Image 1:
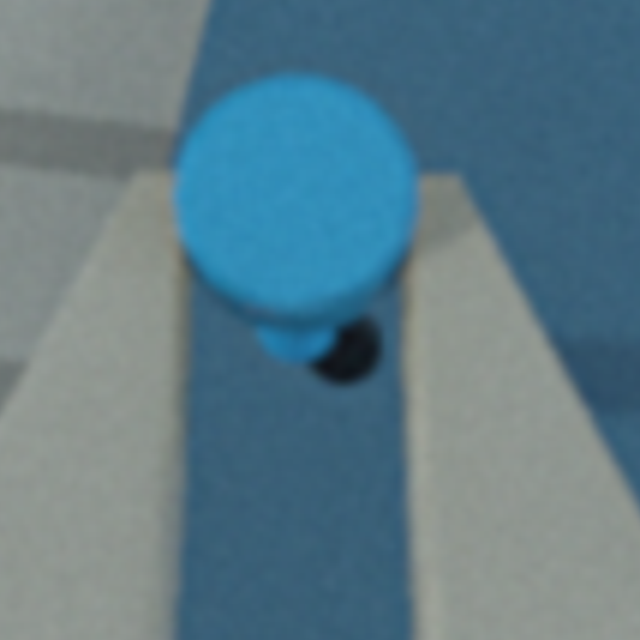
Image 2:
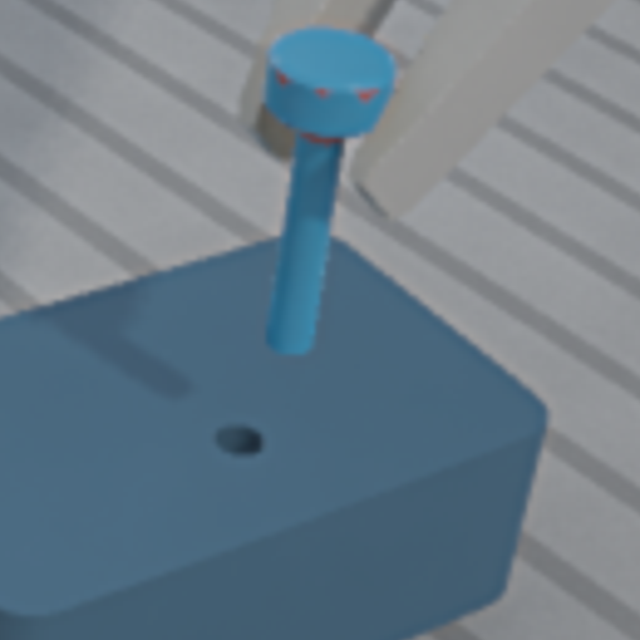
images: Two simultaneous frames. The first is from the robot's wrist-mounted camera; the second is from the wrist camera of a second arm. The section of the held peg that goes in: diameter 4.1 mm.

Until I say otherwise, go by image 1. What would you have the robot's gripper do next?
Move the held peg 2.6 mm to the right and 1.1 mm toward the top of the picture. Then slide it straight in.
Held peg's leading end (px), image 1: (296, 322)
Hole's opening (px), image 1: (343, 345)
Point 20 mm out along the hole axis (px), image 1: (349, 266)
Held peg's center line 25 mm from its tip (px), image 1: (296, 207)
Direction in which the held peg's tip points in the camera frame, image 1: [0.00, 0.17, 0.99]
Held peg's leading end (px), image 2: (288, 341)
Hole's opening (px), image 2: (239, 440)
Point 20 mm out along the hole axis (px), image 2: (269, 251)
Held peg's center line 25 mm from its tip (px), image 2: (329, 86)
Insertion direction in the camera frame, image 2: [-0.05, 0.87, 0.50]
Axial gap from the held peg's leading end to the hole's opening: 11.7 mm
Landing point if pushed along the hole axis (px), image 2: (270, 449)
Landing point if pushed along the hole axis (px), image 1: (295, 364)
